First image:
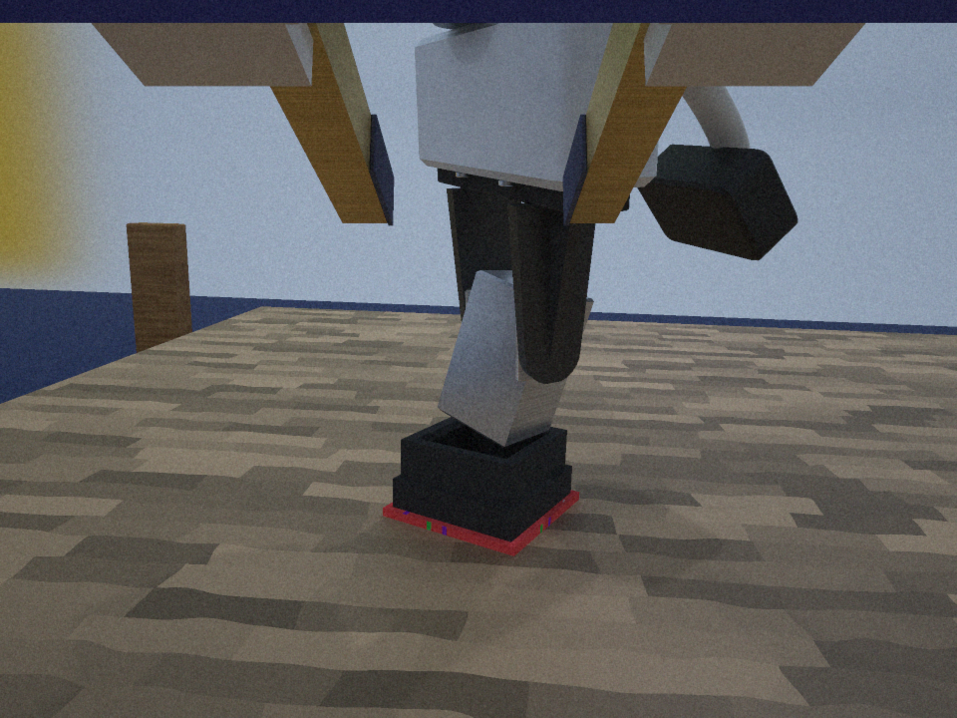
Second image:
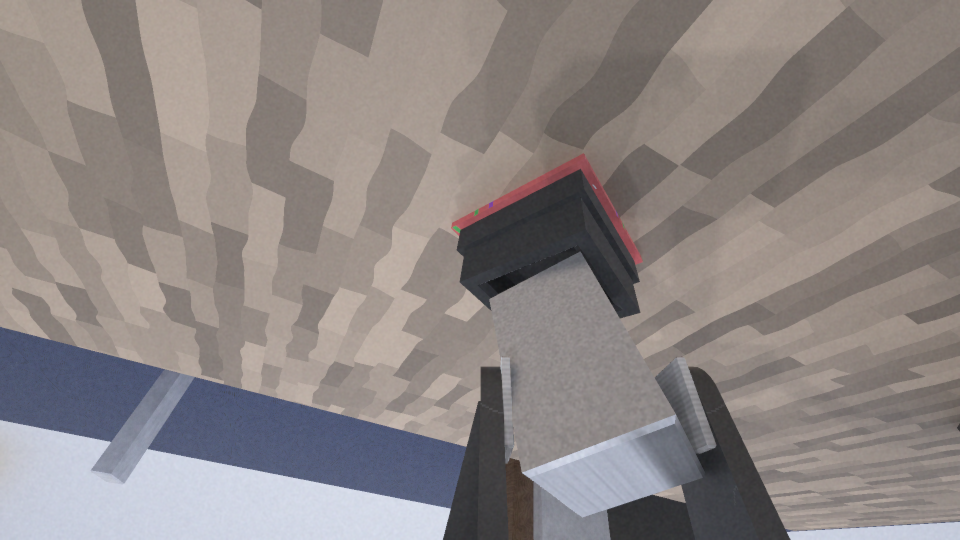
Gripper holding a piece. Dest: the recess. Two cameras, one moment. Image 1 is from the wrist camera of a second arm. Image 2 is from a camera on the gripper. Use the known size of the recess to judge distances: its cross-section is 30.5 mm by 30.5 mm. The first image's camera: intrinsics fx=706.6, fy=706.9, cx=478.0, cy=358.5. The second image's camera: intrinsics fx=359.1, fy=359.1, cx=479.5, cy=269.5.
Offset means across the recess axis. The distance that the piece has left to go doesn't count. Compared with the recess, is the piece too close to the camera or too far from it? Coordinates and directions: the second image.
Too close
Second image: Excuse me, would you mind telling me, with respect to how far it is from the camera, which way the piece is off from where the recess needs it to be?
Too near the camera
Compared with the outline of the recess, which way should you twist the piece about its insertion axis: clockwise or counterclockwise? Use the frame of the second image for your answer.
Twist it counterclockwise.
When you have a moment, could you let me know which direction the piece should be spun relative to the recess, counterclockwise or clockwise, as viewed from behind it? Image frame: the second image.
Counterclockwise
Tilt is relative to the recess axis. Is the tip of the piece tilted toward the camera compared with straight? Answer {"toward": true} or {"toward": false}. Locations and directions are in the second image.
{"toward": false}
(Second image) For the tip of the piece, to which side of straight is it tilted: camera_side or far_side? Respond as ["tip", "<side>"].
["tip", "far_side"]
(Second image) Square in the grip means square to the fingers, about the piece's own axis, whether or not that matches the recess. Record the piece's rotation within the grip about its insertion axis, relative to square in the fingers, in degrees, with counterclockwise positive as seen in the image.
+31°
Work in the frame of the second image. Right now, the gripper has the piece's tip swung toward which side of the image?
Left
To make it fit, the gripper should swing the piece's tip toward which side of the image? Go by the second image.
Right
